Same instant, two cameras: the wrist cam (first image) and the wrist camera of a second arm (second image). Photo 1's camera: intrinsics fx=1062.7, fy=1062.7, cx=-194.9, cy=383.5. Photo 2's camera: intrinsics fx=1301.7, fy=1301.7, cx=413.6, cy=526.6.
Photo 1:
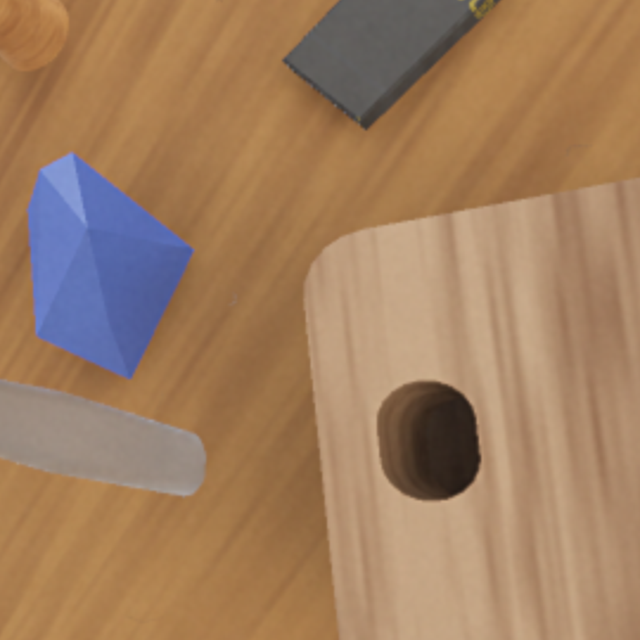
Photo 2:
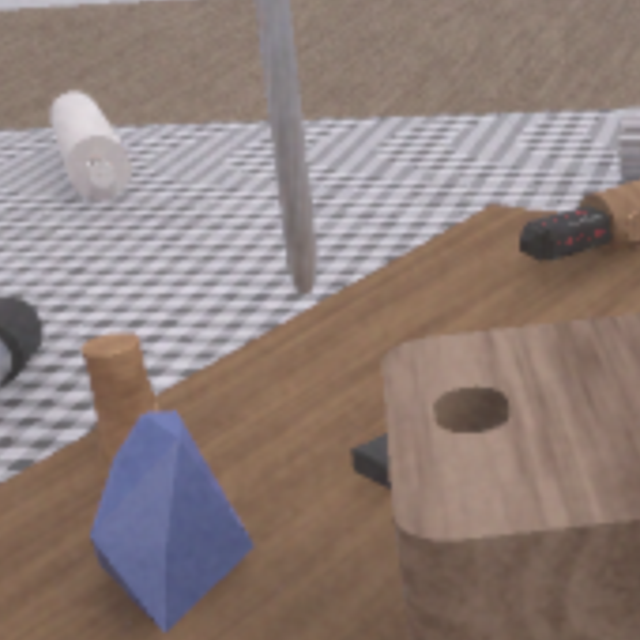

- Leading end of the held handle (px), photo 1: [196, 466]

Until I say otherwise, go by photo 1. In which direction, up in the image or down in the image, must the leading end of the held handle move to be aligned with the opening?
Up
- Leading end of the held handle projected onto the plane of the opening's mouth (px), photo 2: [328, 432]
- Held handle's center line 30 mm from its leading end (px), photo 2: [280, 69]
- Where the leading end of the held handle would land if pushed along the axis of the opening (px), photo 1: [254, 469]

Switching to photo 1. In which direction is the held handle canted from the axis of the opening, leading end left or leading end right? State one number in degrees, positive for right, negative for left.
-2

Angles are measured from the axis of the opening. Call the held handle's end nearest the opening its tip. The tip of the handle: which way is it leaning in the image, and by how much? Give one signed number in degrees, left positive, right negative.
2°

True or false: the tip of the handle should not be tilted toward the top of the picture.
False
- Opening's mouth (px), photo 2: [471, 409]

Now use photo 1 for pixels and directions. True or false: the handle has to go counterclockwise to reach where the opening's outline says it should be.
True.
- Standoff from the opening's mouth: 23 mm
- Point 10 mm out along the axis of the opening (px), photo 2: [466, 349]
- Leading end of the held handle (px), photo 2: [306, 288]
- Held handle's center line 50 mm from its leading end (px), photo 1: [13, 421]
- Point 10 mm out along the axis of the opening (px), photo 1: [411, 437]
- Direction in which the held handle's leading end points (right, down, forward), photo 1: [0.62, 0.14, 0.77]
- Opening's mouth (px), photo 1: [427, 440]

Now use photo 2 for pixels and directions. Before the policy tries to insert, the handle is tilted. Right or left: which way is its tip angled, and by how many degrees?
Left, 2 degrees
